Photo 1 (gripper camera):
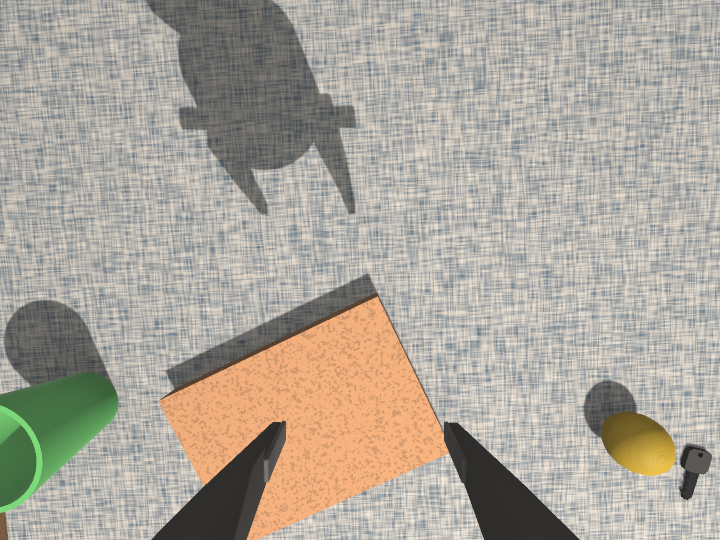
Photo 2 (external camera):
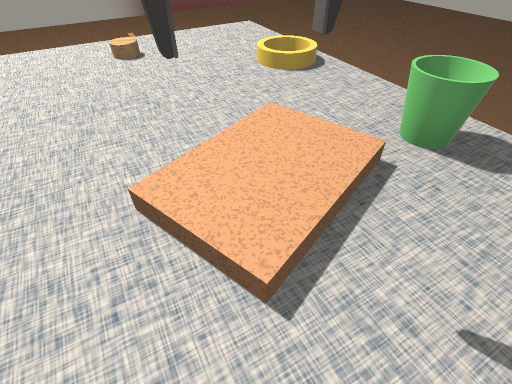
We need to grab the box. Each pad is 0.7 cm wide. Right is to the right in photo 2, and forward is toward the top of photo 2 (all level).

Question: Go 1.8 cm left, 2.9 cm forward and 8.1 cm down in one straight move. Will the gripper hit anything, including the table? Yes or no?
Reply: No
